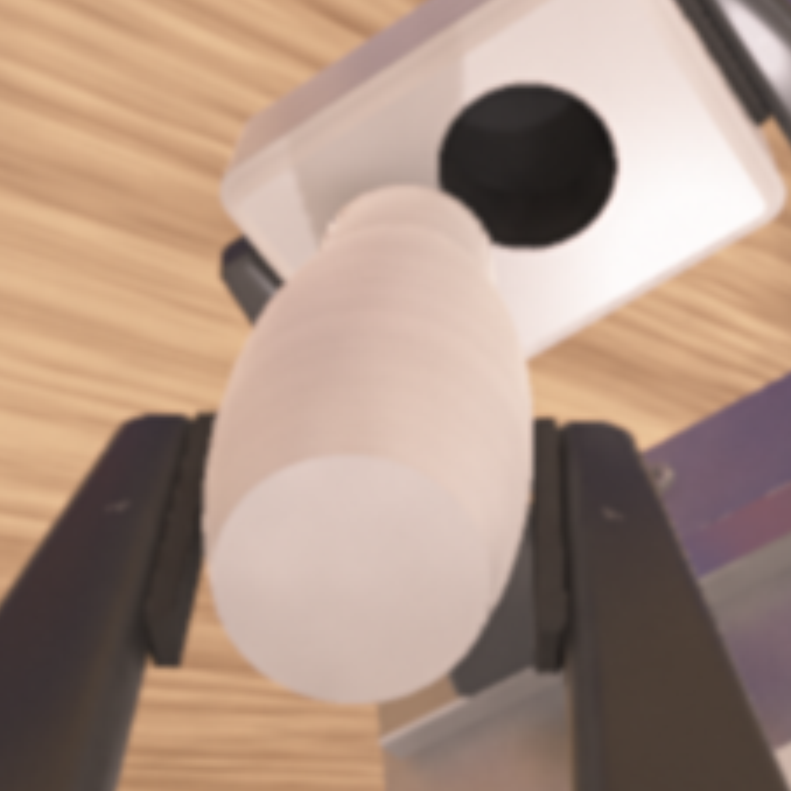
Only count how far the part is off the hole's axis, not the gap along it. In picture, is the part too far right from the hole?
No
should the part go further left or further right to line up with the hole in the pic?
further right
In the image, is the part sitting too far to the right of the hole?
No
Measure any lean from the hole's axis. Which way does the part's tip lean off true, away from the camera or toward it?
Away
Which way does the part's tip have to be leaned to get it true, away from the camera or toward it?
Toward
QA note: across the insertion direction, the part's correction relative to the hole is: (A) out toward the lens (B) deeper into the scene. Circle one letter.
A
